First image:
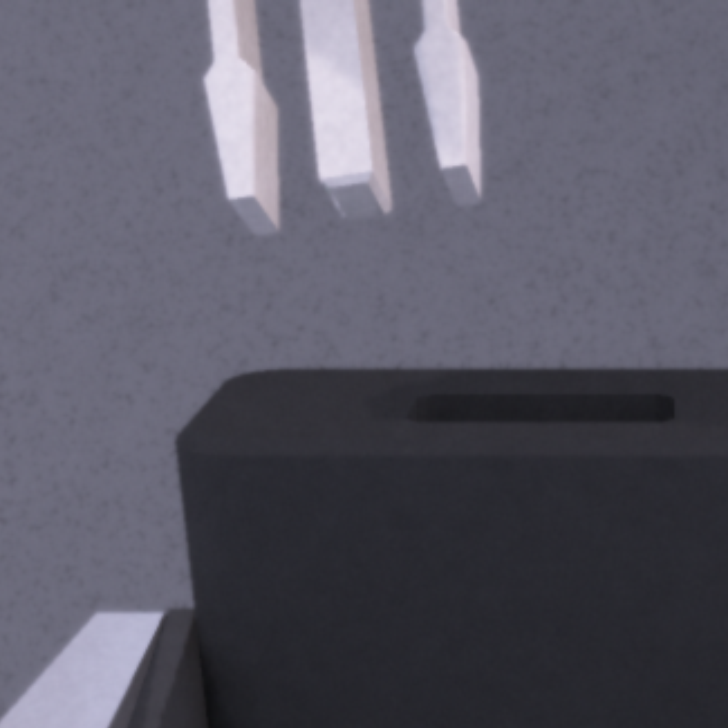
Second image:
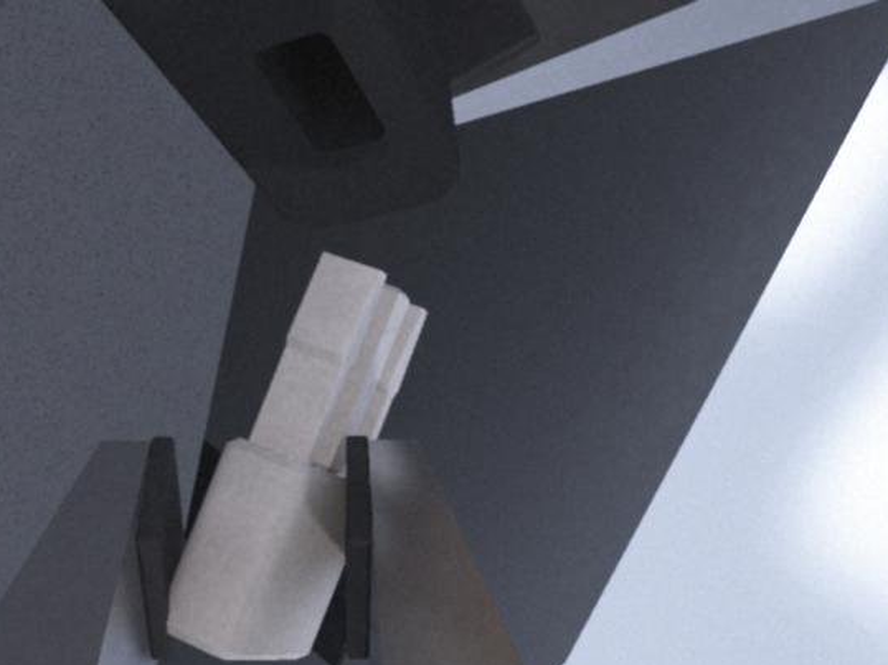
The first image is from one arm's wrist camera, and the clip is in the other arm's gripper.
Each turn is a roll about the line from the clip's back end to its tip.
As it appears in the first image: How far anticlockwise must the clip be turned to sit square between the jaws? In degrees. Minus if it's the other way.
22
